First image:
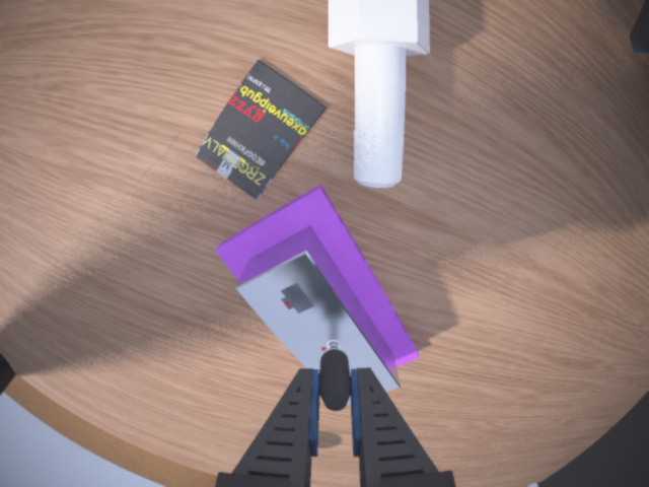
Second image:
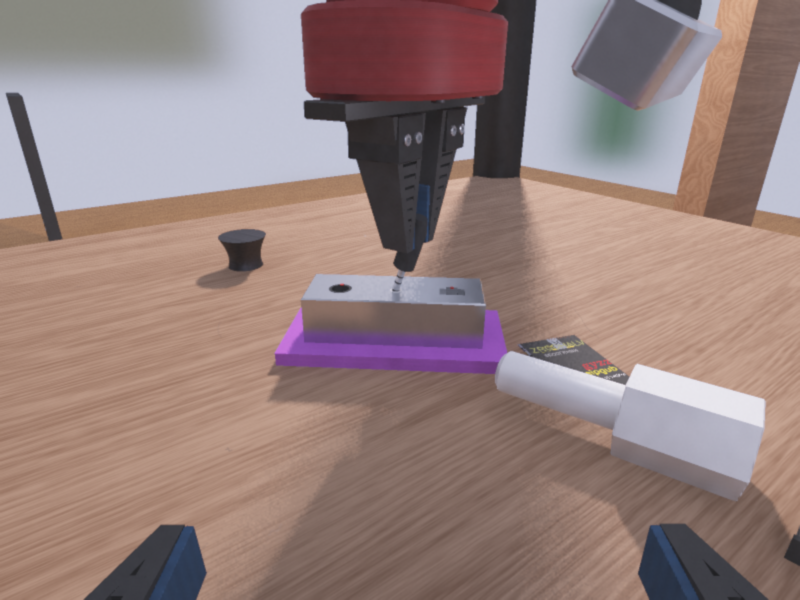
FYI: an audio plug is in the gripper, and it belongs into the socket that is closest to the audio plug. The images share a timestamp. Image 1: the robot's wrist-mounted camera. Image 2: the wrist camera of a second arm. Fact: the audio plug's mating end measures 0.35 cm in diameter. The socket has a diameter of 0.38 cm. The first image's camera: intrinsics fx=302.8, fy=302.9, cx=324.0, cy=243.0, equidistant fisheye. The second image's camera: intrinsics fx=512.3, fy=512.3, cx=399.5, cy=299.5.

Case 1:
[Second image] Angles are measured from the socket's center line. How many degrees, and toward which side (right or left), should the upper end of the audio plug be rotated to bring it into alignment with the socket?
16° to the left
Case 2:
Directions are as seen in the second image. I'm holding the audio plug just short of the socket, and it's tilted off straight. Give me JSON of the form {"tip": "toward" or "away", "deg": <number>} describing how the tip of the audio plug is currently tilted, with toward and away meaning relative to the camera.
{"tip": "away", "deg": 12}
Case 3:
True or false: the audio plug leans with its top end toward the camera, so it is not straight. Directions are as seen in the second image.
True
